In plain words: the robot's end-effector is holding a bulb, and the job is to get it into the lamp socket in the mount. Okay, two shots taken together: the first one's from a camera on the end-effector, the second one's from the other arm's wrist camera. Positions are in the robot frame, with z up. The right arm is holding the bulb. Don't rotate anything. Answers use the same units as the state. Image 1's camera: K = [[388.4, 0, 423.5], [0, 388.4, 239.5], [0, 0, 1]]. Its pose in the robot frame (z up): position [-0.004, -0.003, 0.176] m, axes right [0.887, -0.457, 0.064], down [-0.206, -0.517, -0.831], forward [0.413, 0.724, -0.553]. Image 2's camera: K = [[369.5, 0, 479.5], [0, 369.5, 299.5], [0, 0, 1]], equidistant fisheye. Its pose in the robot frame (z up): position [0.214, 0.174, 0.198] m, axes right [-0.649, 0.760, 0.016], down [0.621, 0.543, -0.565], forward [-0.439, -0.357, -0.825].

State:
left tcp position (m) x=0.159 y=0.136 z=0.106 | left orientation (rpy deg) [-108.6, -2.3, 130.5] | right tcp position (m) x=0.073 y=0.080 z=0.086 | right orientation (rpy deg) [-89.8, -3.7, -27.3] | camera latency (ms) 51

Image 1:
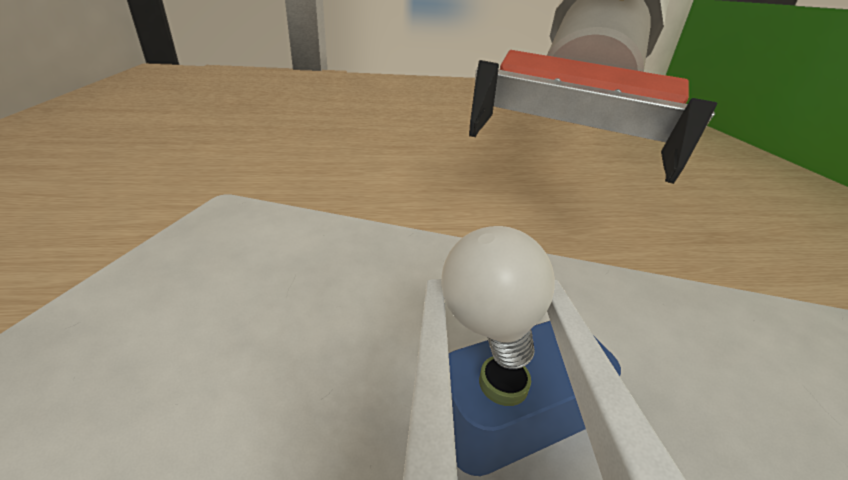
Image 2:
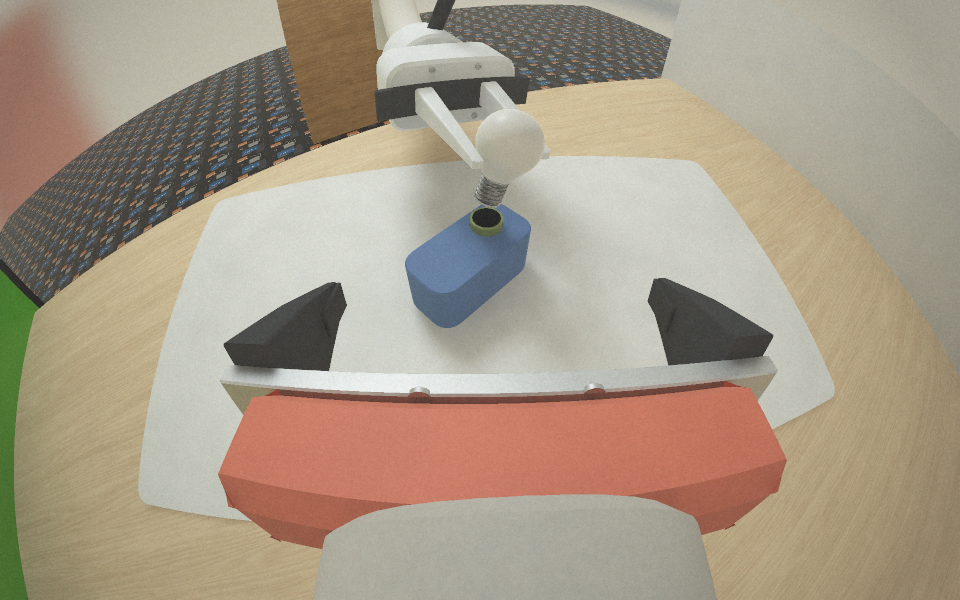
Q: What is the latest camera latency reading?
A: 51 ms

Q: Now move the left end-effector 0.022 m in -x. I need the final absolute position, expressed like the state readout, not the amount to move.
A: x=0.137 y=0.136 z=0.106
